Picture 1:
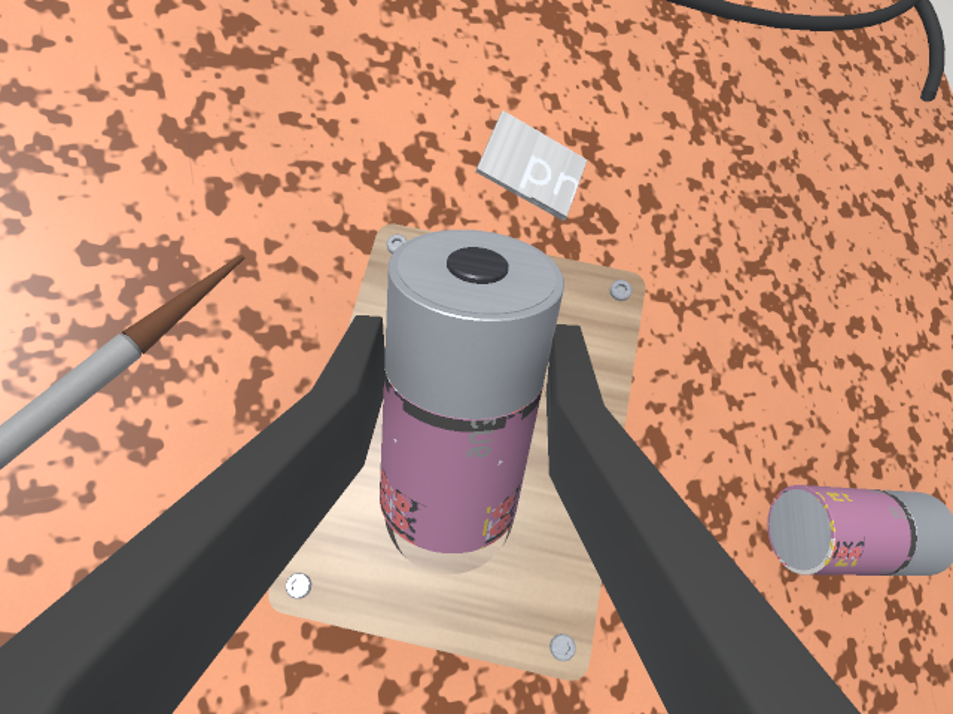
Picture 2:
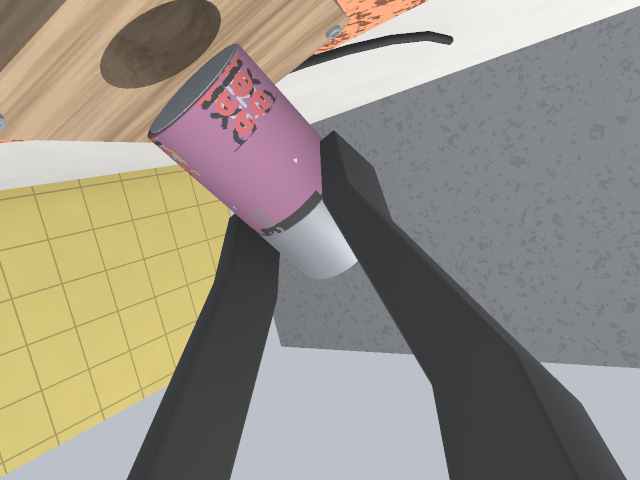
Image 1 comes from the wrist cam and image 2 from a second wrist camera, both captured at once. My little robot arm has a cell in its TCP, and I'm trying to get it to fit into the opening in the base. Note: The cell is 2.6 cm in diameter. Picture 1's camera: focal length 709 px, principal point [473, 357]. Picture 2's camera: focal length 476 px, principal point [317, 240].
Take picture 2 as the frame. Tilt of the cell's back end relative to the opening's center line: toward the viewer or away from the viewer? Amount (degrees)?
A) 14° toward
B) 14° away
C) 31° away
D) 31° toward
C
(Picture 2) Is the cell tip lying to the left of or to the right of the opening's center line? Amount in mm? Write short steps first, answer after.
Tip at [190, 89], opening at [163, 47]
Gap along the axis ≈ 10.0 mm
Pushed straight in, it lands at [163, 47]
Its miss has a component of 0.4 px to the right
Scale that way ≈ 5.01 px/mm
Offset = 0.4 / 5.01 = 0.1 mm
=> 0.1 mm right
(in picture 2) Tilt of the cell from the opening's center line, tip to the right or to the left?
left
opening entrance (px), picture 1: [449, 506]
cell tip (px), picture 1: [448, 498]
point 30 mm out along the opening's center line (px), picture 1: [447, 479]
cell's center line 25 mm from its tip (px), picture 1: [461, 398]
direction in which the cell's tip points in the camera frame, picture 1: [-0.11, 0.79, 0.60]
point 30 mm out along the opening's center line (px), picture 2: [244, 173]
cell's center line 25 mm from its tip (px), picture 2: [274, 171]
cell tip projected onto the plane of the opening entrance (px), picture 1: [449, 505]
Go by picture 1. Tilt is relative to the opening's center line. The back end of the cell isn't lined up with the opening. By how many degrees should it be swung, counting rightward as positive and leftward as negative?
-5°
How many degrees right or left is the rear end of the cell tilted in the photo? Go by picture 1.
5° right.
